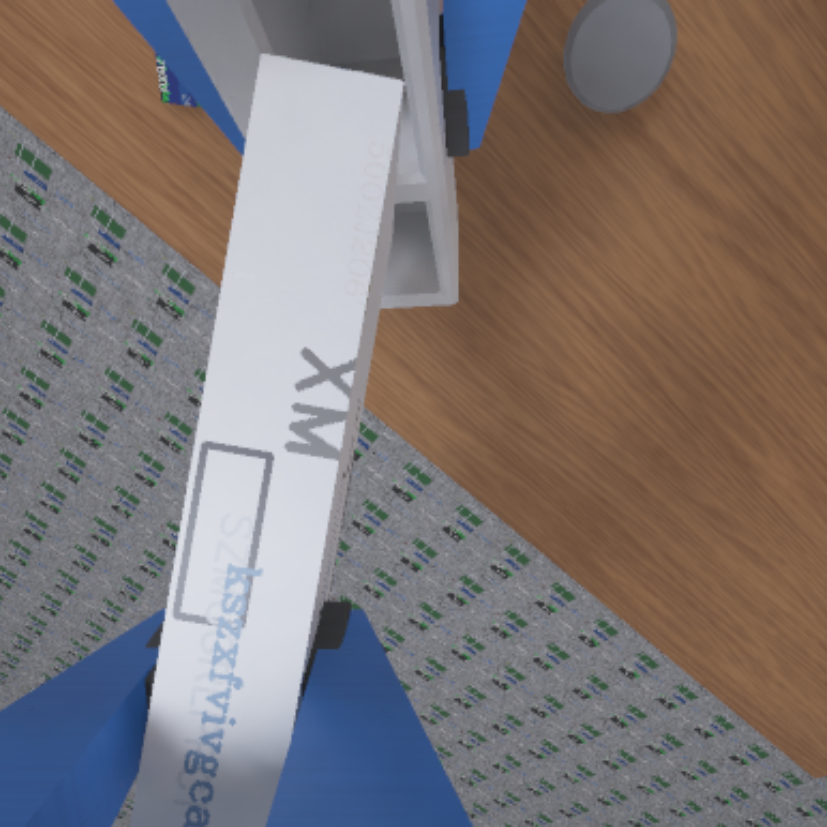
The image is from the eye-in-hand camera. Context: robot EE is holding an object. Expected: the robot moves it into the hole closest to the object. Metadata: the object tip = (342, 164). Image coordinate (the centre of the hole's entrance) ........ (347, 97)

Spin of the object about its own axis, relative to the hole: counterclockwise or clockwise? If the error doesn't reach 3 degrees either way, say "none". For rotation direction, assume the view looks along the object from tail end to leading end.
Clockwise
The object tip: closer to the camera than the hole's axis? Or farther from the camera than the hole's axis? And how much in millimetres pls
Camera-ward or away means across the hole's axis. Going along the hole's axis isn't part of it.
0 mm
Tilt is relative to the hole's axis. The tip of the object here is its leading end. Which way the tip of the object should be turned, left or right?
It should be turned to the left.
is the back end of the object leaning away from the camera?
yes
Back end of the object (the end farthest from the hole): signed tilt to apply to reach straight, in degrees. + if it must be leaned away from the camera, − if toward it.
-5°
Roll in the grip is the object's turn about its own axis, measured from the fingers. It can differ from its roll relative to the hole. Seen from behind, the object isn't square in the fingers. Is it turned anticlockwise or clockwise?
clockwise
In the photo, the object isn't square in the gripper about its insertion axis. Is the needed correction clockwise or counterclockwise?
Counterclockwise
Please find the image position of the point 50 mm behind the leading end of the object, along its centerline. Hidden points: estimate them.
(301, 400)
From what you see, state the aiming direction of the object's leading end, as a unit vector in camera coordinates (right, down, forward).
[0.17, -0.99, -0.01]
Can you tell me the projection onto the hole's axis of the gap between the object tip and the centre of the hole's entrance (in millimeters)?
15 mm
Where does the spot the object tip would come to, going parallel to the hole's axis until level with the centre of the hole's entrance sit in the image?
(342, 97)
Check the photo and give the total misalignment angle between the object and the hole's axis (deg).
11 degrees
